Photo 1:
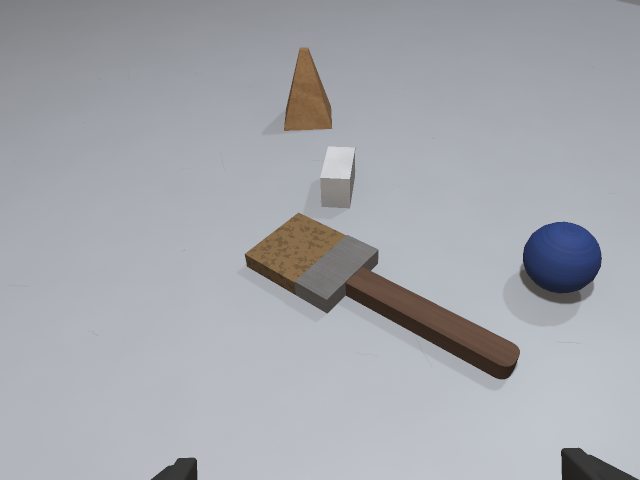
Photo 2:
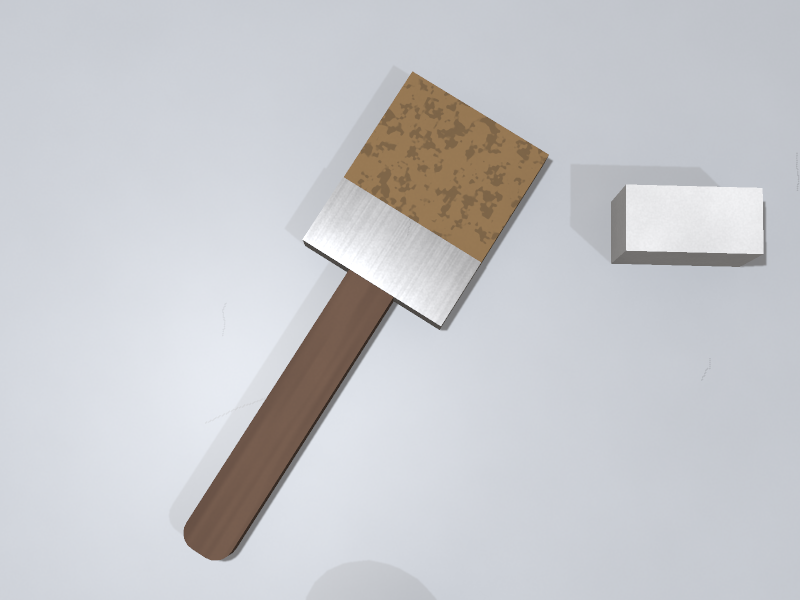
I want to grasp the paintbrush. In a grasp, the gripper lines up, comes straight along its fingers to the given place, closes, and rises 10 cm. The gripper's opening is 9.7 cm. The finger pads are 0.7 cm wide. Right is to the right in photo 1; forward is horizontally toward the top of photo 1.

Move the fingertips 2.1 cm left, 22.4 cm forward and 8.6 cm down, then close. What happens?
The fingers miss it, and close on air.
